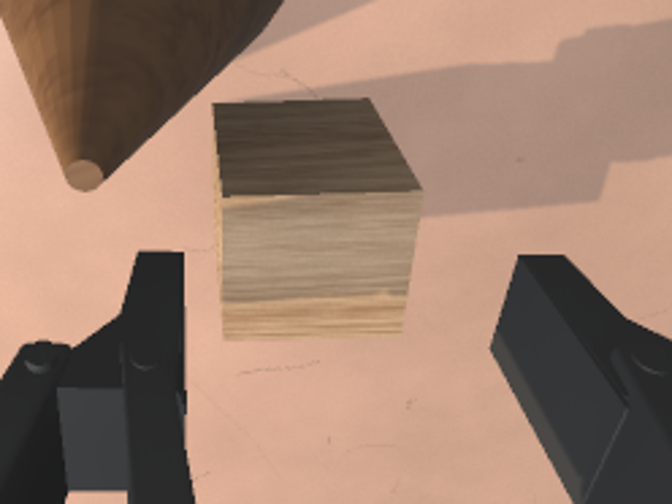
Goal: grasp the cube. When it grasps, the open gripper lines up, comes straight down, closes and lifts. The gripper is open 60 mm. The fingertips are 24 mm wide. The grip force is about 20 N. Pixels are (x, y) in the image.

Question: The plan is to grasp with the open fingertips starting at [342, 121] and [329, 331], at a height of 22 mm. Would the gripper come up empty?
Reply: No.
